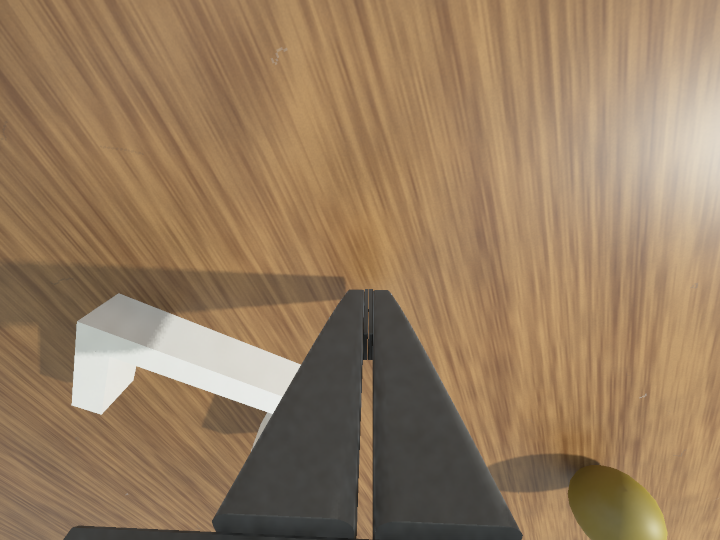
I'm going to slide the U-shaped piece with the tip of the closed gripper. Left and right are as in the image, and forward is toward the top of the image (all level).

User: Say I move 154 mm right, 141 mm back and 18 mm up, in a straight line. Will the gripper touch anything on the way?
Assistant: Yes.

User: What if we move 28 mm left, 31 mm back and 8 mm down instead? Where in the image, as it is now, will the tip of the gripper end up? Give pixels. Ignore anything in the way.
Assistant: [315, 341]
